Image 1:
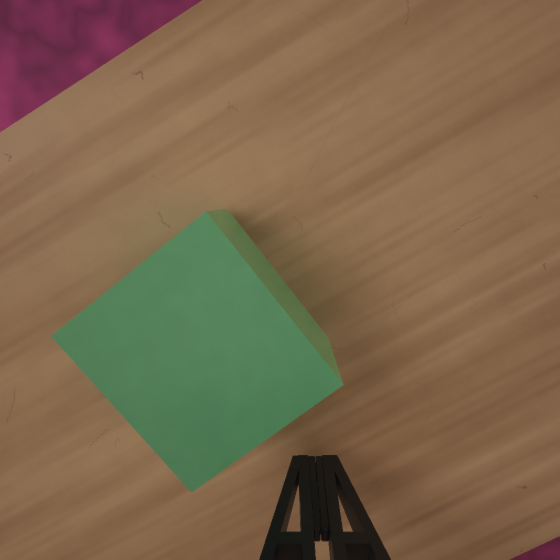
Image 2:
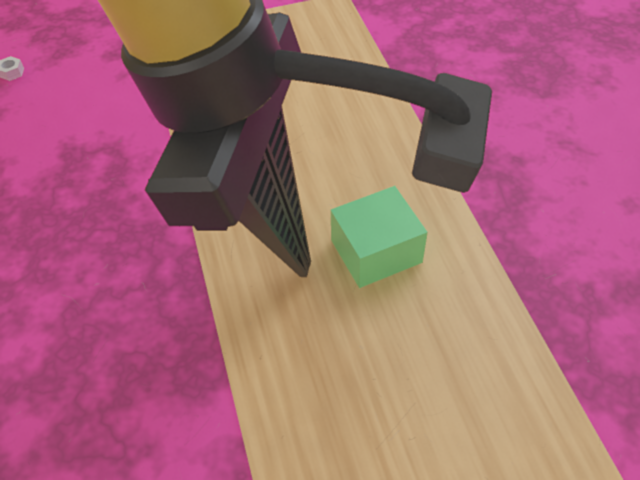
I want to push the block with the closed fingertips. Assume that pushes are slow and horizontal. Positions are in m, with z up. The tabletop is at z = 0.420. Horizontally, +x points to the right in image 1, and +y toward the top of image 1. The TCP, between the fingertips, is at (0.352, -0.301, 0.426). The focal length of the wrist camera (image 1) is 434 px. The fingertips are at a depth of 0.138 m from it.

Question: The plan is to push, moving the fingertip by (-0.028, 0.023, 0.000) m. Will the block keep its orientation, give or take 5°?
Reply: No.

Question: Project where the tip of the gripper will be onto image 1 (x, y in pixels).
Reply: (224, 393)

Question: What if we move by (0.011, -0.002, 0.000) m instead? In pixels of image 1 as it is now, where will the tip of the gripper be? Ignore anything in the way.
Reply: (348, 466)
